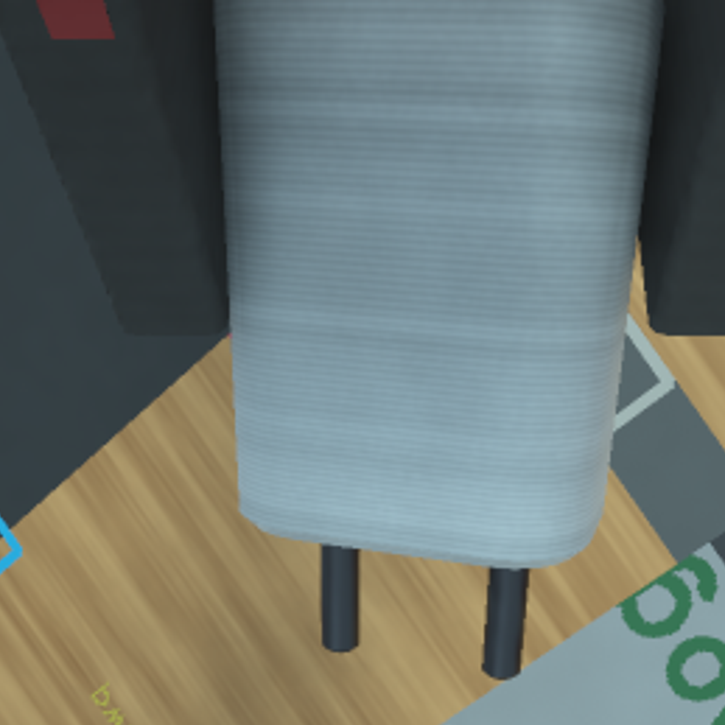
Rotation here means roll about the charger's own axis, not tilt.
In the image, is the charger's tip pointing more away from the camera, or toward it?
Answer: away
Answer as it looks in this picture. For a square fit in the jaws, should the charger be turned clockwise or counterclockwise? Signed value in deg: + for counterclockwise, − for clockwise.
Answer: +16
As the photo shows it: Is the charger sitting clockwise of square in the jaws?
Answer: yes
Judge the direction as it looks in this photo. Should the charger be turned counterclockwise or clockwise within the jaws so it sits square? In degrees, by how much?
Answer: counterclockwise, 16°
